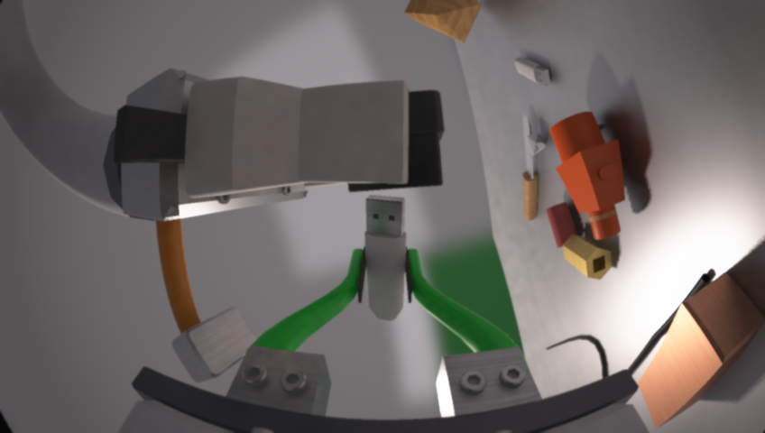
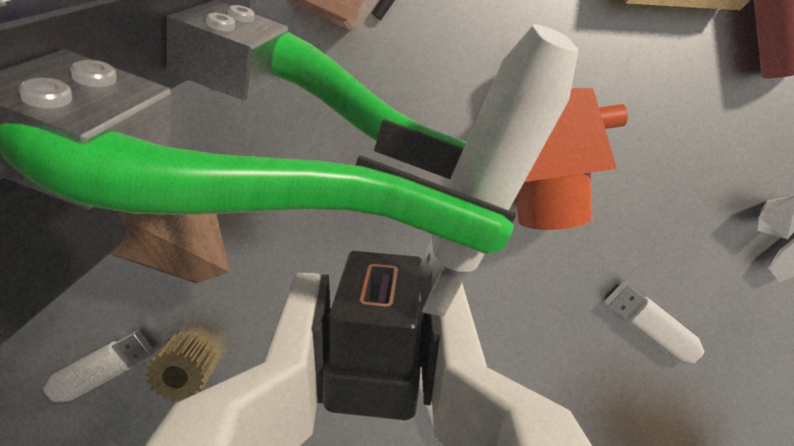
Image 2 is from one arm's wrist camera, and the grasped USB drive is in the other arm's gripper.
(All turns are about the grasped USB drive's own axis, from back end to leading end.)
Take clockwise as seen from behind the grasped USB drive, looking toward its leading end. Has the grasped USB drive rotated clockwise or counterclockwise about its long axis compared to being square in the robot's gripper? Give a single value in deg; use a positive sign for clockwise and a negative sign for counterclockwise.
-14
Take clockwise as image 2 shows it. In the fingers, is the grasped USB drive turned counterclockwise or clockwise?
counterclockwise
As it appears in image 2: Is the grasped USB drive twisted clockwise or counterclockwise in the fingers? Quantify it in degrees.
14° counterclockwise
